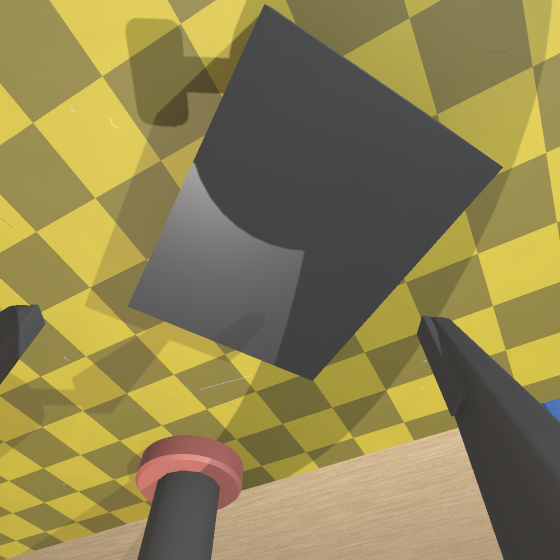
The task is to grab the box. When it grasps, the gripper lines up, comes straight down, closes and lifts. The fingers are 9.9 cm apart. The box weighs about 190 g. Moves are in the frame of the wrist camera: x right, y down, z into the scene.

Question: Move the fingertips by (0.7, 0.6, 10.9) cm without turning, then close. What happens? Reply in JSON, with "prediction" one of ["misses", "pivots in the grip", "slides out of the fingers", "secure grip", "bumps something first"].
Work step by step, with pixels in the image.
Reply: Open fingertips: (176, 307) and (362, 312)
Their height above the table: 3.5 cm
Way in: clear.
The fingers overlap it by 2.9 cm from their tips.
They meet a corner or a slope.
That's too steep for friction to hold.
Answer: {"prediction": "slides out of the fingers"}

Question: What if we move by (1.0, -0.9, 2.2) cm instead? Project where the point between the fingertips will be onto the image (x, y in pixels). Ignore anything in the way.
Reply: (272, 282)

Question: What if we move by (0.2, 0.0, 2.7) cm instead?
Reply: (247, 311)
